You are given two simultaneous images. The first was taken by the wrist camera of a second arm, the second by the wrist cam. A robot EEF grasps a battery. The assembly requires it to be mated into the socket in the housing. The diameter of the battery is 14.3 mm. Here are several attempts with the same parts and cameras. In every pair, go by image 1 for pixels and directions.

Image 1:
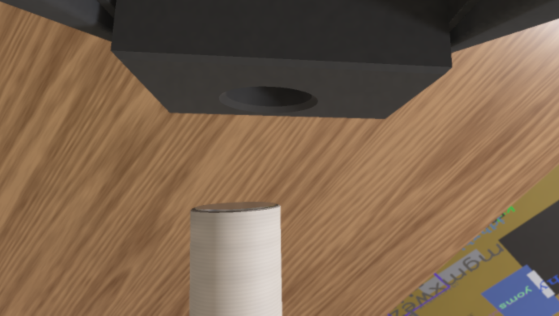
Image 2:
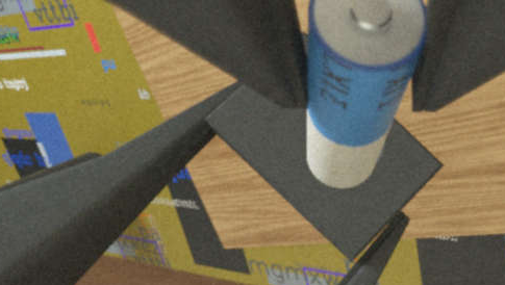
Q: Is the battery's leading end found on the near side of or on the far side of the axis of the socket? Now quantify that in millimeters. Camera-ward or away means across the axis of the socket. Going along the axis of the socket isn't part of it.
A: near side, 7.5 mm
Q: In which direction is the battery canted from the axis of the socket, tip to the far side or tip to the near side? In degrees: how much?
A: near side, 6°
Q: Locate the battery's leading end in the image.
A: (236, 205)
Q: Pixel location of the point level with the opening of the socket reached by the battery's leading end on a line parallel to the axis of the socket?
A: (241, 88)
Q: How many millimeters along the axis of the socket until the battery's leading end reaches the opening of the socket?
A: 20.0 mm

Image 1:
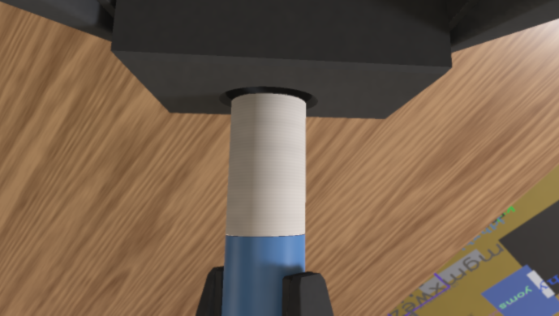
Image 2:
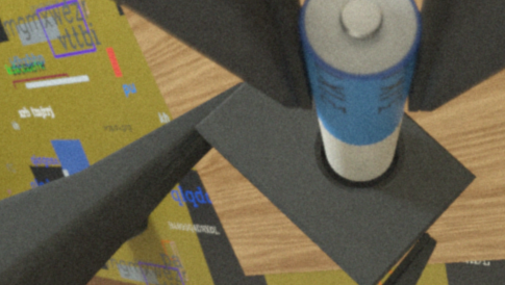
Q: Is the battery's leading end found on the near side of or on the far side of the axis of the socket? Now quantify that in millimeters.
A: 0.0 mm
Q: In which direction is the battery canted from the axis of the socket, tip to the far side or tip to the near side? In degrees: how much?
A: 0°
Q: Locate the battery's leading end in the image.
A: (269, 102)
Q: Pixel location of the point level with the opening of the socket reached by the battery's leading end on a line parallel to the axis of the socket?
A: (269, 101)
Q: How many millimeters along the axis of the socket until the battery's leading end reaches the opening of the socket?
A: 0.2 mm

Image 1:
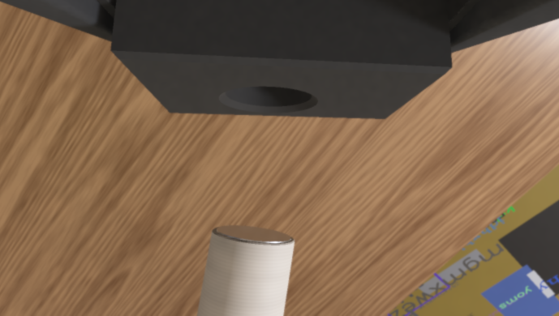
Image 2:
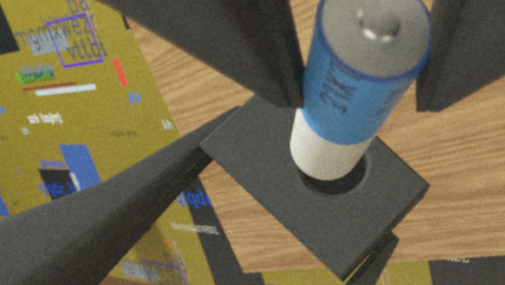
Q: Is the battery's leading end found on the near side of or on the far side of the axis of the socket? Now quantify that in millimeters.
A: near side, 3.0 mm
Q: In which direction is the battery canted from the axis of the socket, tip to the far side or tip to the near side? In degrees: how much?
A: near side, 7°
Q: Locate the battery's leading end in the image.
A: (254, 233)
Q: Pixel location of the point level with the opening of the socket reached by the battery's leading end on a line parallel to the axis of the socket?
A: (258, 96)
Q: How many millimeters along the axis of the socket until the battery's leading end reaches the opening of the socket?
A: 24.6 mm
